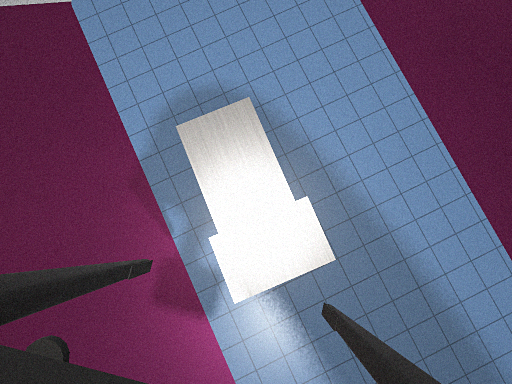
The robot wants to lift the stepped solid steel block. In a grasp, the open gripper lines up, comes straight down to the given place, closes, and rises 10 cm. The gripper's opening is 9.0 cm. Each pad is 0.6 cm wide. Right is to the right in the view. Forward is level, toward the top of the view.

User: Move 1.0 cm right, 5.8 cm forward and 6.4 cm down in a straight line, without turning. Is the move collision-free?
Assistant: No
